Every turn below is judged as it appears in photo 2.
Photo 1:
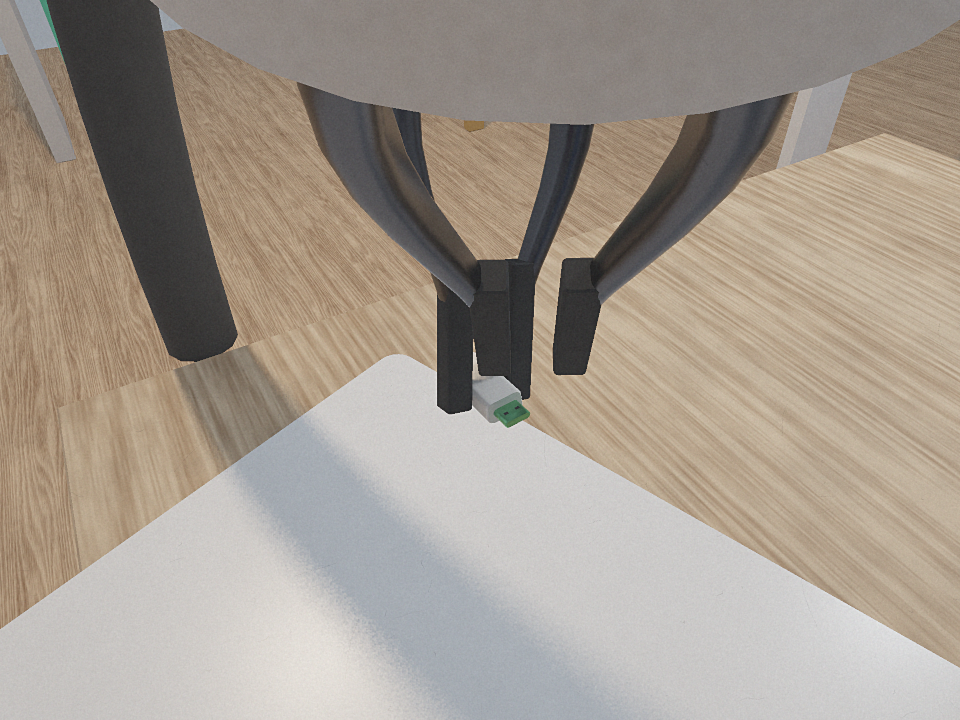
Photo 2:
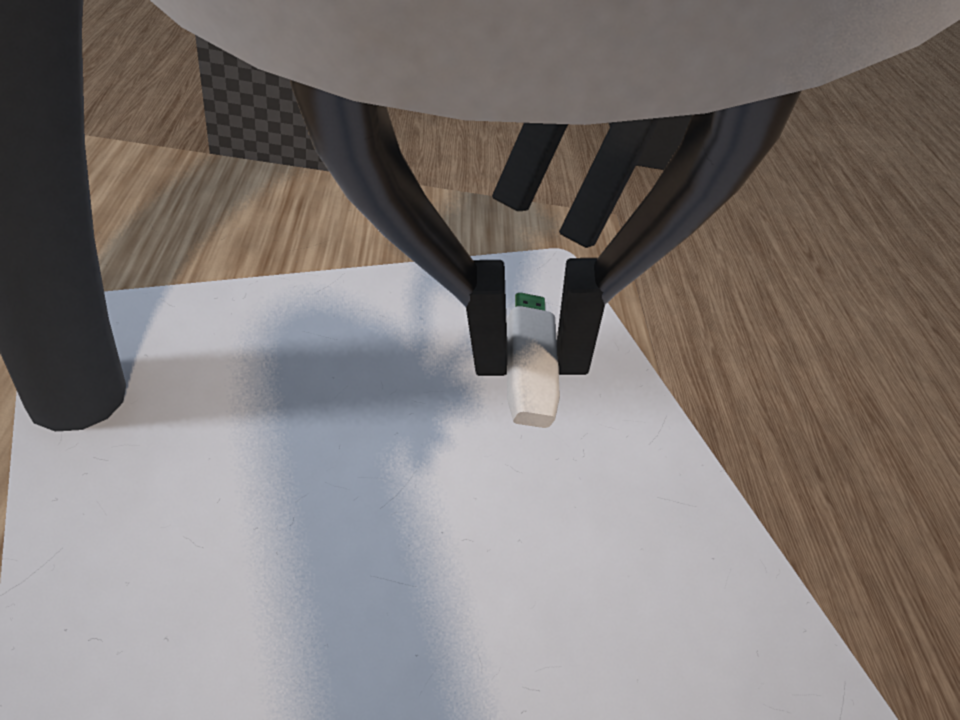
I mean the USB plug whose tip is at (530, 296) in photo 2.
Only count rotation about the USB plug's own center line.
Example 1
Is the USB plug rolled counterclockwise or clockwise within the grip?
Clockwise
